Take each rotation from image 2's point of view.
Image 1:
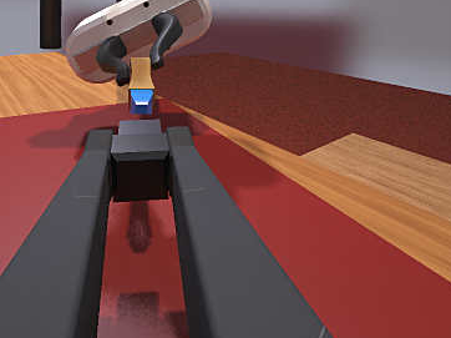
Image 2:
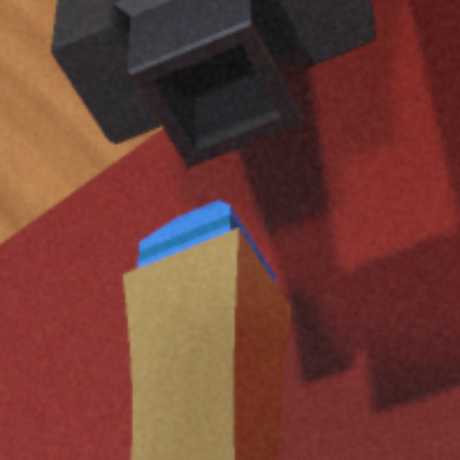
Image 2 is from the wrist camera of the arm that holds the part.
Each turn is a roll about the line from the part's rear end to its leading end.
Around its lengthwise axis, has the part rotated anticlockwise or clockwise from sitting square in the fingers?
anticlockwise
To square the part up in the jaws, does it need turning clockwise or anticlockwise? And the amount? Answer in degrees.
clockwise, 28 degrees
